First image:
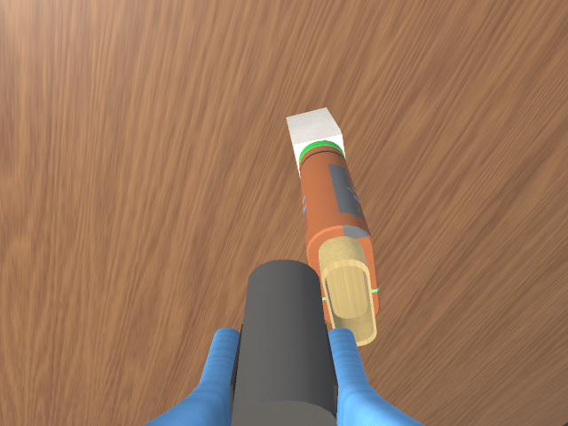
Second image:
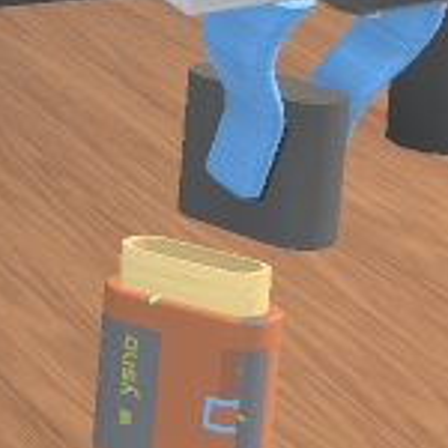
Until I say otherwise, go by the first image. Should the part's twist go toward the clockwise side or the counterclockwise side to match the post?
counterclockwise
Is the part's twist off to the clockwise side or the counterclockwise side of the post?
clockwise
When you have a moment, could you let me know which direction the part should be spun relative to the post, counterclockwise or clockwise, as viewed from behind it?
Counterclockwise
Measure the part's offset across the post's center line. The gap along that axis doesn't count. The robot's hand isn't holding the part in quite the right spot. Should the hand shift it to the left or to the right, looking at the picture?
It should shift it to the right.
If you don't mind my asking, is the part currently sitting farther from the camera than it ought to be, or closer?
closer
